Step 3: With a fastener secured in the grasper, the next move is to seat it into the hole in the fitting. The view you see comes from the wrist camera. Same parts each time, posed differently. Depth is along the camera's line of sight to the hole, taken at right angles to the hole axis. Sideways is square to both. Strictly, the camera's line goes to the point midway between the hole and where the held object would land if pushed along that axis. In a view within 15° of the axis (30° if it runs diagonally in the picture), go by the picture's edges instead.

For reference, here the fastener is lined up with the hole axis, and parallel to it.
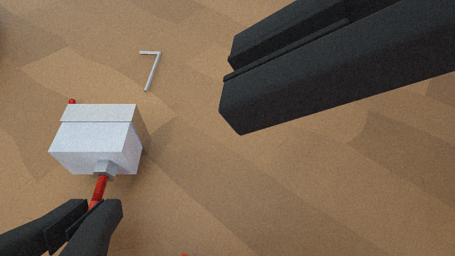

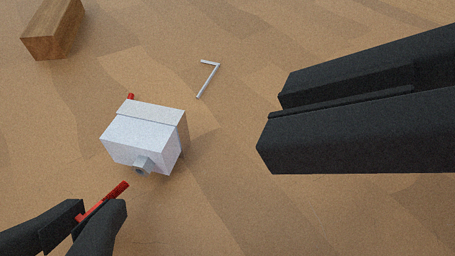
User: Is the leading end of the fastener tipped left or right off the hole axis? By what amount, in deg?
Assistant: right, 17°
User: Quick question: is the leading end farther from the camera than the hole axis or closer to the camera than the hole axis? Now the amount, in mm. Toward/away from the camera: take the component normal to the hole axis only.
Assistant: closer, 2.4 mm
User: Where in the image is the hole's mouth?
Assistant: (140, 171)
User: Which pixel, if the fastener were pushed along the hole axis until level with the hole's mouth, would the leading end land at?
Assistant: (135, 167)
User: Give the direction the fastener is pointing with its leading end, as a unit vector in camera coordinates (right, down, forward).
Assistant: [0.56, -0.65, 0.51]

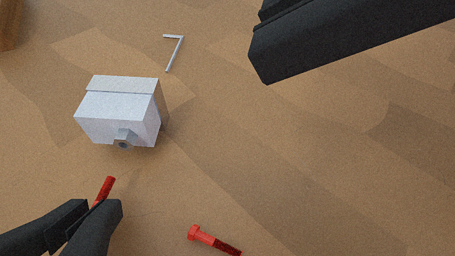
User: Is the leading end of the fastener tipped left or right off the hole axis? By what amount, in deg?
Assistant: right, 4°
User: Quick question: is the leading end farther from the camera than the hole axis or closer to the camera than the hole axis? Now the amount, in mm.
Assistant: farther, 6.7 mm
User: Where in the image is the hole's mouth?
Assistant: (123, 145)
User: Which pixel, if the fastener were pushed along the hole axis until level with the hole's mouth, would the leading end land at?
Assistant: (122, 150)
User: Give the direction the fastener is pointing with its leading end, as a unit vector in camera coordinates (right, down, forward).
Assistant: [0.17, -0.84, 0.52]

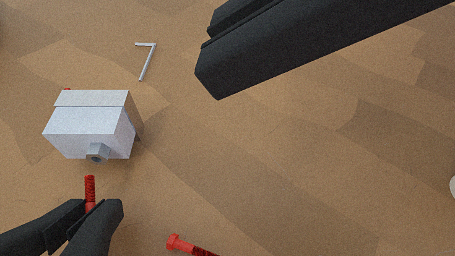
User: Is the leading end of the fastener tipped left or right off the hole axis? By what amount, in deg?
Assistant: left, 18°
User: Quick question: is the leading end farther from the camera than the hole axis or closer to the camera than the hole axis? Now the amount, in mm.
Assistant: closer, 1.5 mm
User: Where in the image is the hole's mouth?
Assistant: (96, 159)
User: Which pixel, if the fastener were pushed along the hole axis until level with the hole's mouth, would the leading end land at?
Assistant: (95, 158)
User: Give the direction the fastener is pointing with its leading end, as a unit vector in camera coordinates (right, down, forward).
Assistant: [-0.22, -0.92, 0.31]

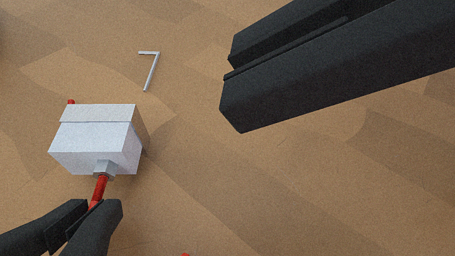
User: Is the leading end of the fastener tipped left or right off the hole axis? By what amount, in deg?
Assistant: 0°
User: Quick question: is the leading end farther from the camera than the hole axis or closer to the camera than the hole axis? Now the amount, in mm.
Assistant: closer, 0.1 mm
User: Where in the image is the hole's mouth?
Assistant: (103, 177)
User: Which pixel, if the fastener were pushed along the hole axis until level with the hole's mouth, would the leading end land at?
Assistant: (103, 176)
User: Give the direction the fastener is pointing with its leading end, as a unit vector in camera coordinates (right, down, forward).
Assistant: [0.00, -0.85, 0.53]

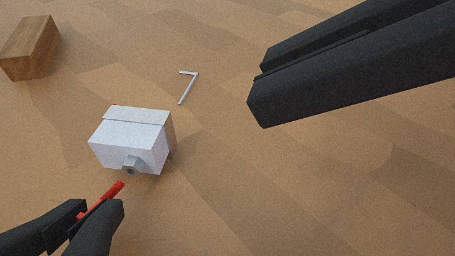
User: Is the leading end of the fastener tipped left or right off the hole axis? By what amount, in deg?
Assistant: right, 15°
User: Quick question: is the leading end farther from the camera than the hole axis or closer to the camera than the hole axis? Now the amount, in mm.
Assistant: closer, 0.3 mm
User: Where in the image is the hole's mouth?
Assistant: (130, 171)
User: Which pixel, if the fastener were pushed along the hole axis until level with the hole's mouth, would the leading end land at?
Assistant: (128, 170)
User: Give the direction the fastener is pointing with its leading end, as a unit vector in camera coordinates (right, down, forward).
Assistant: [0.34, -0.62, 0.71]

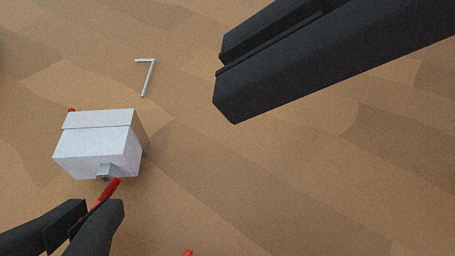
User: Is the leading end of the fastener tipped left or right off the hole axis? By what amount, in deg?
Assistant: right, 20°
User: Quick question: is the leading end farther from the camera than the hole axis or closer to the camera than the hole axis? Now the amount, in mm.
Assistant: closer, 7.9 mm
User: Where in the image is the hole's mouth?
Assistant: (106, 179)
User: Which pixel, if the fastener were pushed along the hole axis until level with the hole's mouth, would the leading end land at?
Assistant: (118, 175)
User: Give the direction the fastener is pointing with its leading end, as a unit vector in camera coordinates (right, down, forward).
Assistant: [0.33, -0.79, 0.52]

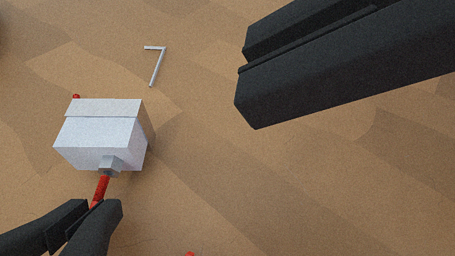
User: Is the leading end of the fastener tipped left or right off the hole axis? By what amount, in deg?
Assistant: right, 1°
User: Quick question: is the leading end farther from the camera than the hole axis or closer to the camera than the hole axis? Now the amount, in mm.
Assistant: farther, 2.8 mm
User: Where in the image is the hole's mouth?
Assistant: (108, 172)
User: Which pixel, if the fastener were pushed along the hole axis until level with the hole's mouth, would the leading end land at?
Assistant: (106, 174)
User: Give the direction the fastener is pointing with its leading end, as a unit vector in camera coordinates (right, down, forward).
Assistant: [0.05, -0.87, 0.49]
